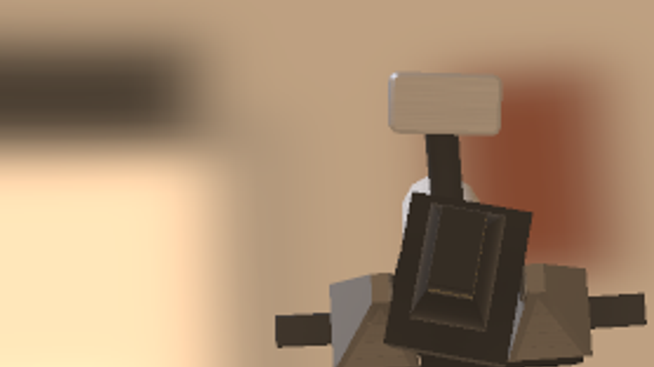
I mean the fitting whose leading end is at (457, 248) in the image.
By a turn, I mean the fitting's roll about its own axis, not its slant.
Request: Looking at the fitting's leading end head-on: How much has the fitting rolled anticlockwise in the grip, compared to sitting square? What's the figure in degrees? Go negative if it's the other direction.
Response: -14

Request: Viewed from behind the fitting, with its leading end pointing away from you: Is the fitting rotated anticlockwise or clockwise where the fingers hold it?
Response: anticlockwise
